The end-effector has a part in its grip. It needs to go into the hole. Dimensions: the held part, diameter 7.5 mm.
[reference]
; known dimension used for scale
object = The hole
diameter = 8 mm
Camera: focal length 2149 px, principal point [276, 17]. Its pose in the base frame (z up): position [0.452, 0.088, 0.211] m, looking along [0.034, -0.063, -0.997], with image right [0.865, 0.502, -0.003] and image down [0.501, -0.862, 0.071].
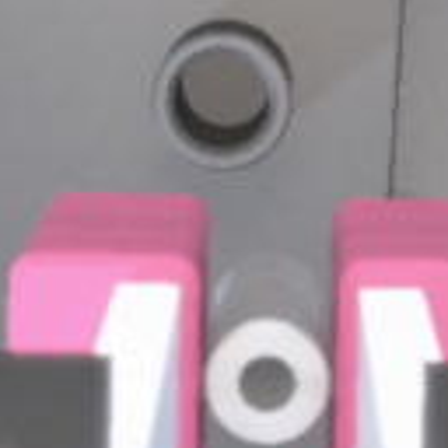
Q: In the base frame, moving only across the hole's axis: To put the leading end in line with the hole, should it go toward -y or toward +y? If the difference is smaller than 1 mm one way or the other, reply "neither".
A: +y

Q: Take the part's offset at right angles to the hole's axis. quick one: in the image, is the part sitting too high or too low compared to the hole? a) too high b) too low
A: b

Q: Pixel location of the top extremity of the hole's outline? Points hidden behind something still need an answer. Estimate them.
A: [221, 53]

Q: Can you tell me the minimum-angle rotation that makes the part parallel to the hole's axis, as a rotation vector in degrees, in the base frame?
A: [-1, -1, 0]

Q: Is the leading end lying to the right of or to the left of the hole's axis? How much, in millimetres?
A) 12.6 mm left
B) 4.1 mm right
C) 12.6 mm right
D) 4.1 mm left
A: B

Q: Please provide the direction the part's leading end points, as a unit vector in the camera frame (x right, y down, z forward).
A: [0.00, -0.10, 0.99]

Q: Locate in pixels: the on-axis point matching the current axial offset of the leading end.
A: [207, 156]

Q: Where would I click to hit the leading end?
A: [268, 307]

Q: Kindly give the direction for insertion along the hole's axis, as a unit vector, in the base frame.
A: [0.00, 0.00, -1.00]

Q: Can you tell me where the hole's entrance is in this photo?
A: [221, 101]

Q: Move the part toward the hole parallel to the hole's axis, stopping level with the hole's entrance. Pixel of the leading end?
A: [271, 225]

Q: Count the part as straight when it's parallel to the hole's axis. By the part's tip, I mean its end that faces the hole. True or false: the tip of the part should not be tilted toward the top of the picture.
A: True

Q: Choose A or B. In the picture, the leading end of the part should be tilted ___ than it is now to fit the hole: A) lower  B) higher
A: A

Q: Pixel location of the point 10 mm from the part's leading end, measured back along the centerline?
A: [268, 345]

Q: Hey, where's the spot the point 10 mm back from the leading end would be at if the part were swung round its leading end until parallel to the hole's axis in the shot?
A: [268, 340]
